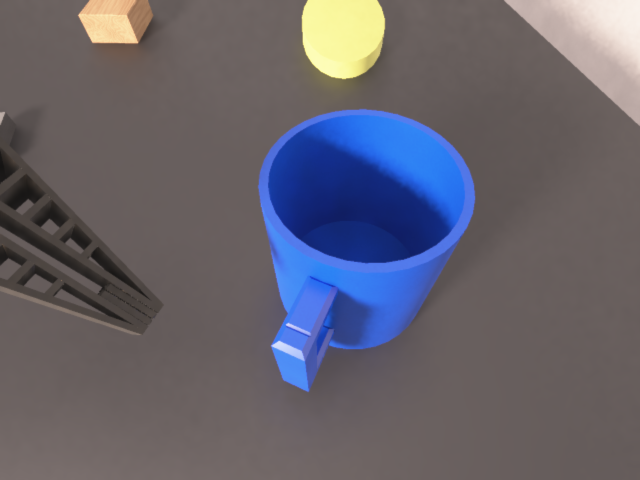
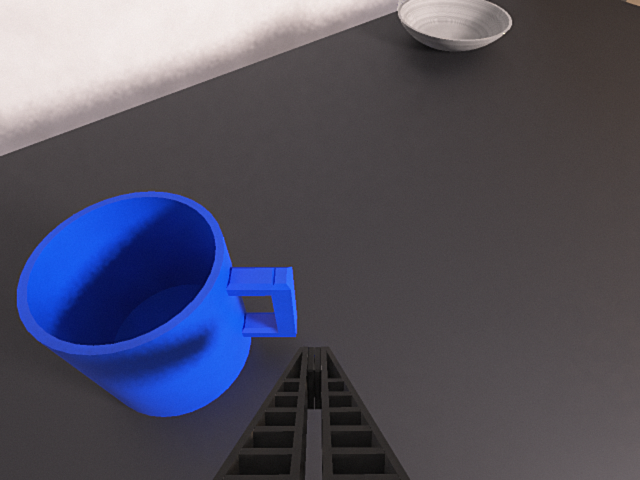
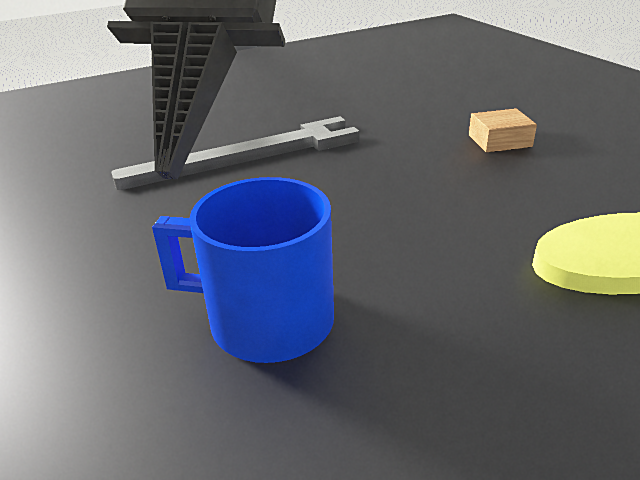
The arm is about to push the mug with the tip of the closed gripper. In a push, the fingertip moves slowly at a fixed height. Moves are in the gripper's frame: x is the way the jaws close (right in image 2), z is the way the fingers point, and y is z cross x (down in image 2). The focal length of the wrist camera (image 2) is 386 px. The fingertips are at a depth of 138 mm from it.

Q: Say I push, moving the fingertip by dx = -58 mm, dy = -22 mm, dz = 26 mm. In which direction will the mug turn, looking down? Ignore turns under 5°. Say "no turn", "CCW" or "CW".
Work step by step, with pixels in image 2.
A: The push goes from (314, 364) to (172, 283).
In image 2, it goes mostly left.
The center of mass is at (173, 314). Projected to the push's height, it's at (143, 267).
The push's line passes through the center of mass.
Pushing left, through the center of mass, slides it with almost no turn.
Answer: no turn
